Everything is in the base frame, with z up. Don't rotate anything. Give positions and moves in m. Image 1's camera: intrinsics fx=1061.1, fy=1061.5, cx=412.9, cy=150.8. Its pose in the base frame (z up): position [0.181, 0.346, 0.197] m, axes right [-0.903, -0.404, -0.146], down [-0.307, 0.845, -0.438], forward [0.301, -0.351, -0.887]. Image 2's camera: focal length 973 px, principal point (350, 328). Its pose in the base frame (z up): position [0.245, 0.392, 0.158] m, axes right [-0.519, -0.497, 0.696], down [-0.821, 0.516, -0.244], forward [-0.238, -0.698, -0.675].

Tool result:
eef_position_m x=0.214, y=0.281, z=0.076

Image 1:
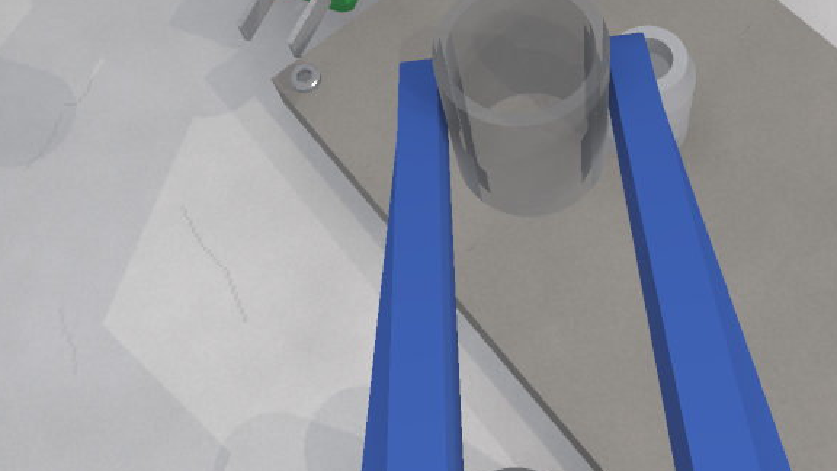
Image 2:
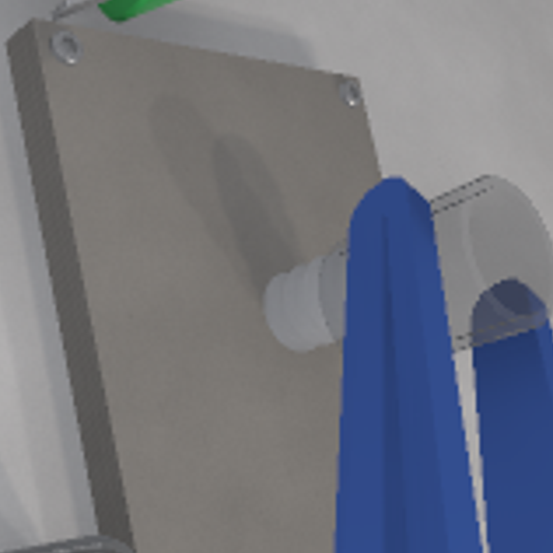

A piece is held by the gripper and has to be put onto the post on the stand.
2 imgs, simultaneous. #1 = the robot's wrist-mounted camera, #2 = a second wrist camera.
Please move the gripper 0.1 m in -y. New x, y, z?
x=0.214, y=0.181, z=0.076
